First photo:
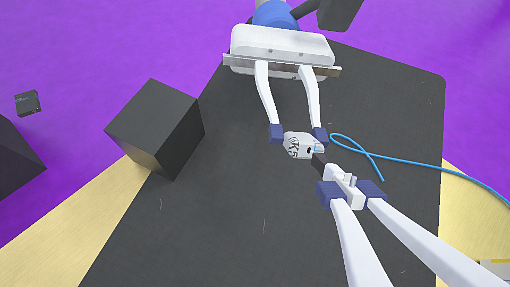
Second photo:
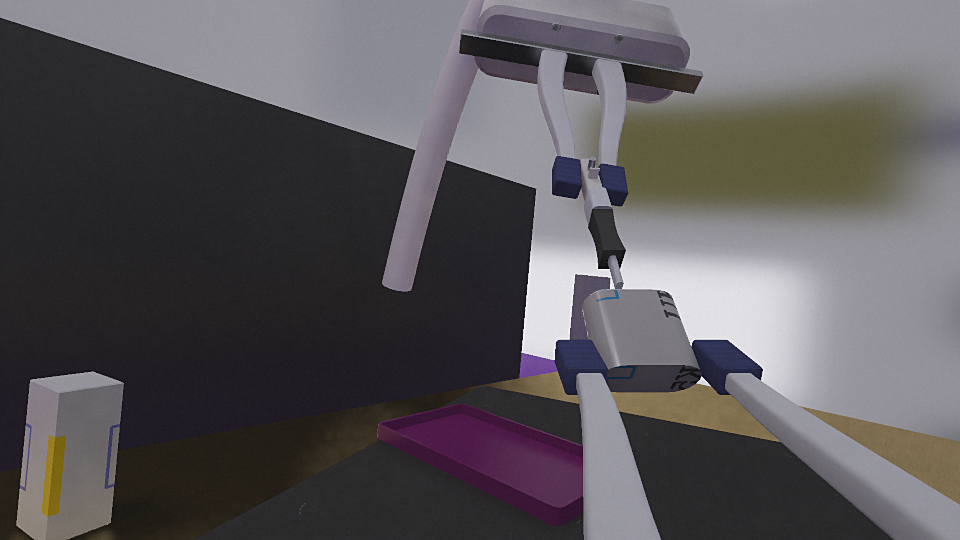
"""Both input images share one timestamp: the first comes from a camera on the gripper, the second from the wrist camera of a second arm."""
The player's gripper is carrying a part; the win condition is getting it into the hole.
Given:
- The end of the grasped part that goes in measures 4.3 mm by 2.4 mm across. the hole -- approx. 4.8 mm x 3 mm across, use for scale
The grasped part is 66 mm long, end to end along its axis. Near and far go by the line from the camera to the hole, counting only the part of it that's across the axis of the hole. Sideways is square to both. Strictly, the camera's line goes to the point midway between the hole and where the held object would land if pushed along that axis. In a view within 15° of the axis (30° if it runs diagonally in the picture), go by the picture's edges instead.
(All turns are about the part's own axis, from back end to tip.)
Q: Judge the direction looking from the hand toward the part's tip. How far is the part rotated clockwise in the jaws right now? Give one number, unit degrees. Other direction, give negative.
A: 7
